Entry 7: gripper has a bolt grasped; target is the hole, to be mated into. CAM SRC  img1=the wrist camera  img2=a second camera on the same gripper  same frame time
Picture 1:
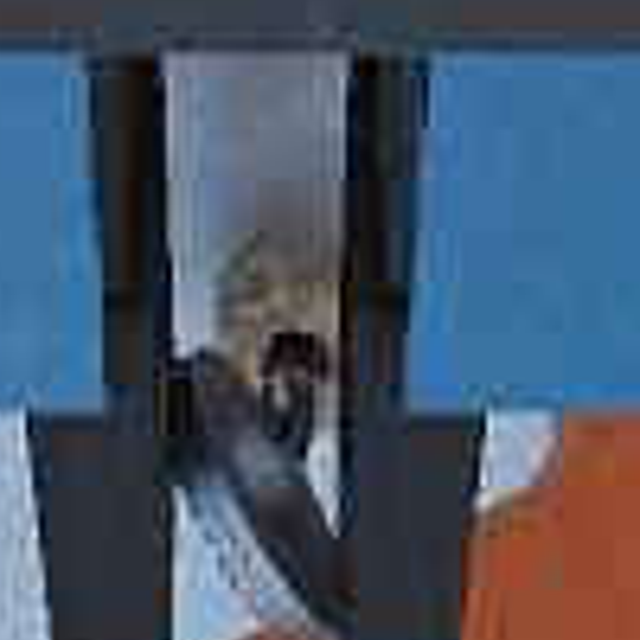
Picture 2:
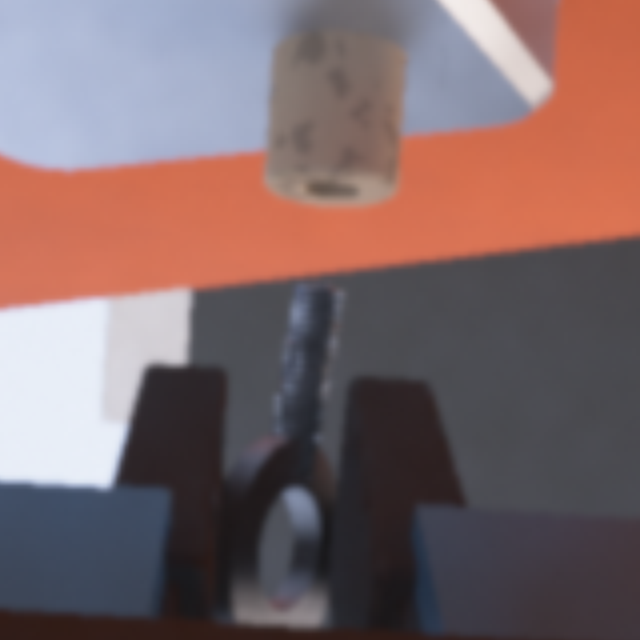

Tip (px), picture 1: (291, 397)
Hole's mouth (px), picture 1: (296, 363)
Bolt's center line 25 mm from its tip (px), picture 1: (246, 526)
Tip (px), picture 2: (320, 290)
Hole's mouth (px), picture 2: (330, 190)
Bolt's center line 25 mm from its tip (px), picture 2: (268, 603)
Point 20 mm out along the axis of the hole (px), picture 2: (314, 441)
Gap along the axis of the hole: 8.1 mm
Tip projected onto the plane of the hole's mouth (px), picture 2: (326, 187)
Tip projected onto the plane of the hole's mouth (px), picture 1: (290, 348)
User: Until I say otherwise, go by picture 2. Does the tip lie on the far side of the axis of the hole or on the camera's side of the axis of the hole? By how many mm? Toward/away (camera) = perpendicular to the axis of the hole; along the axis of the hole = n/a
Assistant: Camera's side, 1.0 mm
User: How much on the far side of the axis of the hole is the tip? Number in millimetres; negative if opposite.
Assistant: -1.0
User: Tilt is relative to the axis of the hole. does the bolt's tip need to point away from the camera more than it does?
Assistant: no
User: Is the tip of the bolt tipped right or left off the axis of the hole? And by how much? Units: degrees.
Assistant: Right, 6°
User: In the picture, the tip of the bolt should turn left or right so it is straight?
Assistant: left
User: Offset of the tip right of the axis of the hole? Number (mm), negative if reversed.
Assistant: -0.3
